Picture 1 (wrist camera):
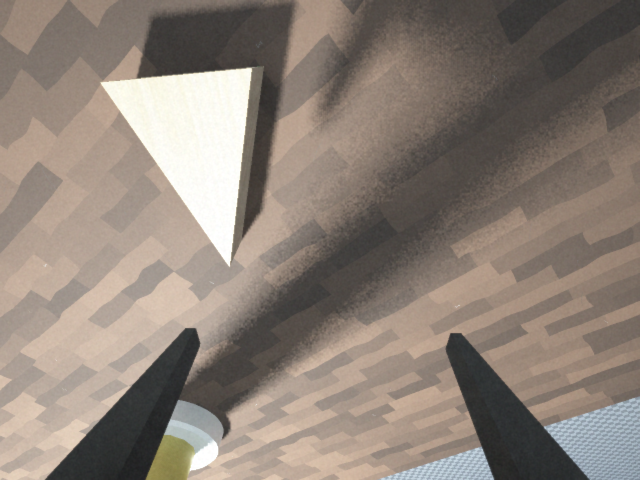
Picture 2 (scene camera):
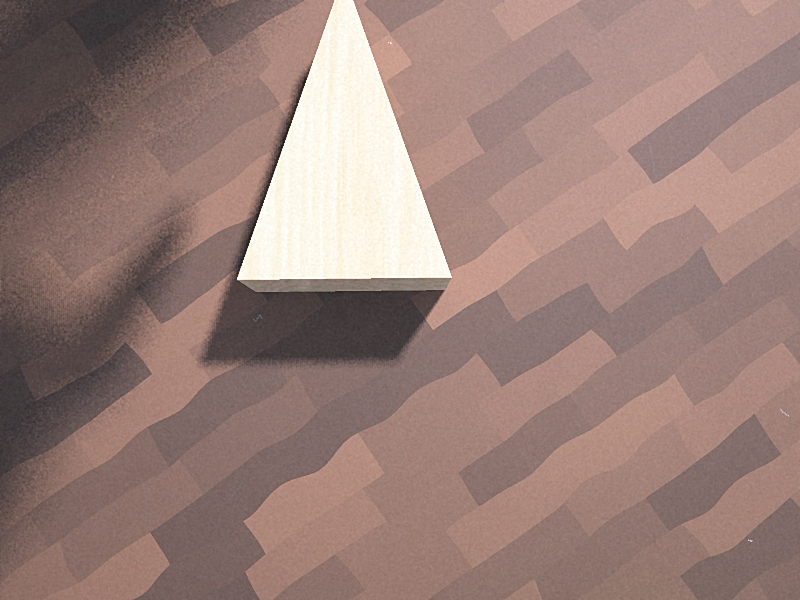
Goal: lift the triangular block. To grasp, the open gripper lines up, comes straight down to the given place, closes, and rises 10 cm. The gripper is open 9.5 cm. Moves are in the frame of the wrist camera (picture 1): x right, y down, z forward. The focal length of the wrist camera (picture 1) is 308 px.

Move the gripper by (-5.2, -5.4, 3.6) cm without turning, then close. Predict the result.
It's held firmly, and lifts cleanly.

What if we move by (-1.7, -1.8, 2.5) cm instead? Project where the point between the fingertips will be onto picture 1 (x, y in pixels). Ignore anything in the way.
(285, 281)

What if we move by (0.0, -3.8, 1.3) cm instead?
(322, 238)

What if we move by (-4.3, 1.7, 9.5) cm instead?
(258, 319)
